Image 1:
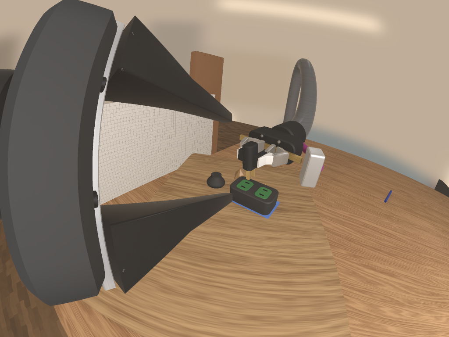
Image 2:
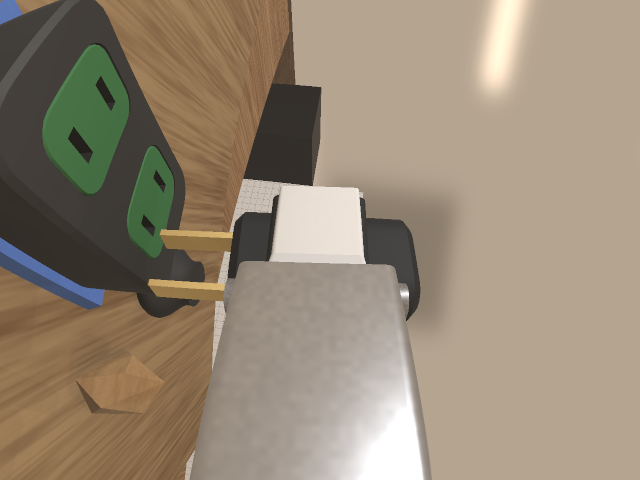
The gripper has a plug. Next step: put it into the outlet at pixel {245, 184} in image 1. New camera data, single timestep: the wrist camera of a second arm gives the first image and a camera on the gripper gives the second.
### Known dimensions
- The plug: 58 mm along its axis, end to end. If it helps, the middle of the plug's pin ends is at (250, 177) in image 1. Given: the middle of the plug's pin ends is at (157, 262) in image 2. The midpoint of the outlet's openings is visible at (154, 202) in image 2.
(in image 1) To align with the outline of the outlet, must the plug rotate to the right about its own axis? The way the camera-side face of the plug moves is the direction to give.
Yes
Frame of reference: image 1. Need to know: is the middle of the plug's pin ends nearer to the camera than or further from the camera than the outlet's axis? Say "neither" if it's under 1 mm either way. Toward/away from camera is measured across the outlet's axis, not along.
Further
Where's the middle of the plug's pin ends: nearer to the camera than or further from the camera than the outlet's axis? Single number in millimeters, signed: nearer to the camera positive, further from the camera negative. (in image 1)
-14.0
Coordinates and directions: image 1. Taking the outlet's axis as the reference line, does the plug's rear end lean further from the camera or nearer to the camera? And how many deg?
1° further
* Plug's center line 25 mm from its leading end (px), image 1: (250, 164)
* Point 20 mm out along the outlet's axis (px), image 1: (246, 173)
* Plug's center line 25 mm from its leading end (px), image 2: (263, 268)
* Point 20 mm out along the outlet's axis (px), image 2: (229, 203)
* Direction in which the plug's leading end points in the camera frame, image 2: [-0.99, -0.04, -0.10]
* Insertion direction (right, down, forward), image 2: [-1.00, -0.03, -0.01]
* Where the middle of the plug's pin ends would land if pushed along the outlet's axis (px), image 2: (141, 261)
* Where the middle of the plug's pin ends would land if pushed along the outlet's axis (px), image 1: (249, 180)
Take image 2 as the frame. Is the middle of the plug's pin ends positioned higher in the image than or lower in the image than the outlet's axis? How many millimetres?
14.3 mm lower
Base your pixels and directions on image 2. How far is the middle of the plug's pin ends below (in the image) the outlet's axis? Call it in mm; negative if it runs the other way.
14.3
